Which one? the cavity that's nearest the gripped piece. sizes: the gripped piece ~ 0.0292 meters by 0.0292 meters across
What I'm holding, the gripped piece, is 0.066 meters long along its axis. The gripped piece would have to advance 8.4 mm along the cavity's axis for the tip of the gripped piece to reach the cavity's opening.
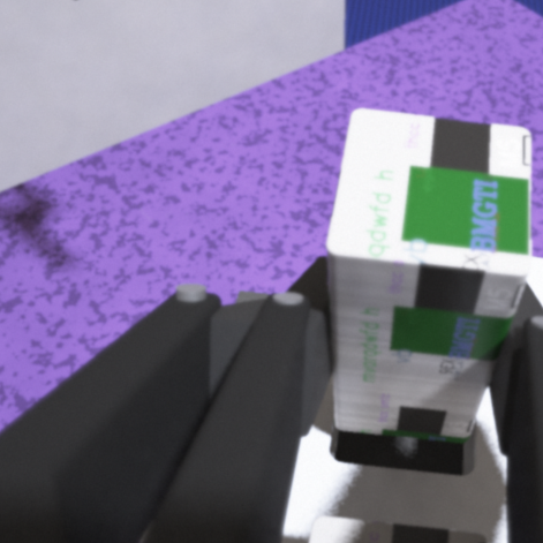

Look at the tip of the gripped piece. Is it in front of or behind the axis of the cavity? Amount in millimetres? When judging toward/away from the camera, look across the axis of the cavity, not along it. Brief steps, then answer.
Leading end at x=407, y=375, cavity at x=407, y=404
Gap along the axis ≈ 8.4 mm
Pushed straight in, it lands at x=404, y=394
Its miss has a component of 8.9 px away from the viewer
Scale that way ≈ 3.73 px/mm
Offset = 8.9 / 3.73 = 2.4 mm
So: 2.4 mm behind
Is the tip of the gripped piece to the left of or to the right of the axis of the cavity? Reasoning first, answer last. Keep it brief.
Leading end at x=407, y=375, cavity at x=407, y=404
Gap along the axis ≈ 8.4 mm
Pushed straight in, it lands at x=404, y=394
Its miss has a component of 3.8 px to the left
Scale that way ≈ 4.29 px/mm
Offset = 3.8 / 4.29 = 0.9 mm
So: left
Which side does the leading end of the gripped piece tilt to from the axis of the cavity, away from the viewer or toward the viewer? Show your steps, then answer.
Leading end at x=407, y=375
50 mm back along its center line: x=426, y=245
If it were straight, that would be at x=430, y=219
The difference has a component of 24.9 px toward the viewer
At about 4.19 px/mm, that's 24.9 / 4.19 = 5.9 mm
Its upper end leans asin(5.9 / 50) = 7° that way, so its leading end points away from the viewer
So: away
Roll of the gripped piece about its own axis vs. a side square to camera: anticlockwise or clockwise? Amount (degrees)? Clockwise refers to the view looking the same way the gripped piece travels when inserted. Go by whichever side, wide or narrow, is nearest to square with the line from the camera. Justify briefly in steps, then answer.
Across its leading end, its midline runs from x=343, y=368 to x=471, y=382
Square to the camera, that would run from x=343, y=365 to x=471, y=384
So it's rolled about 2° anticlockwise
So: 2 degrees anticlockwise
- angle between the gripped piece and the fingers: 49 degrees
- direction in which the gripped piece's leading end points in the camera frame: [-0.08, 0.55, 0.83]
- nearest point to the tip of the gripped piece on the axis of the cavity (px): x=410, y=384
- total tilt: 7 degrees
